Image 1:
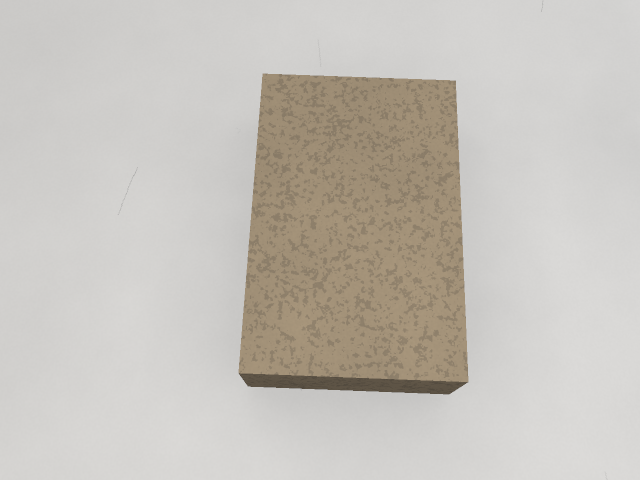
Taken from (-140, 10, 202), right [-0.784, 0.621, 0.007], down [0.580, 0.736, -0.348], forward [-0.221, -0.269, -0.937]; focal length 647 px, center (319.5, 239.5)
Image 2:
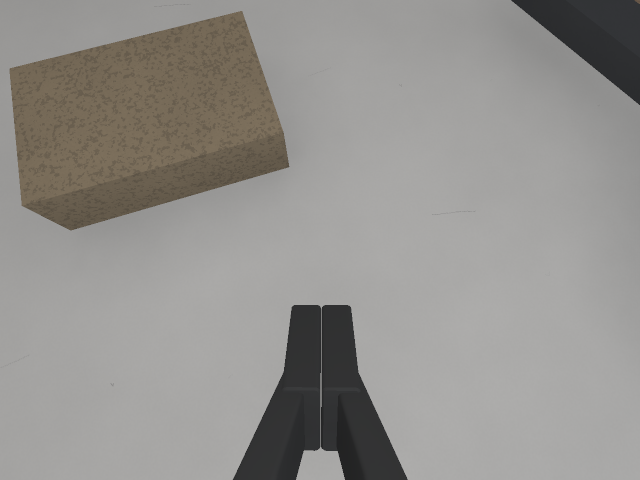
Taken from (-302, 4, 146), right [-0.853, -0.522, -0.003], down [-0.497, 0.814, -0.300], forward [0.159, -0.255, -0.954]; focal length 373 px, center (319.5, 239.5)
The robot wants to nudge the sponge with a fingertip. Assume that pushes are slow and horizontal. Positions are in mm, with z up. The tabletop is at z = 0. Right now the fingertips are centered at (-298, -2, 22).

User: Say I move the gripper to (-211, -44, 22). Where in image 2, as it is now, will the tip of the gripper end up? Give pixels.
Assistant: (185, 118)

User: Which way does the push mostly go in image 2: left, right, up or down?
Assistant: up

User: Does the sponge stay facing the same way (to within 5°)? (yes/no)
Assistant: no
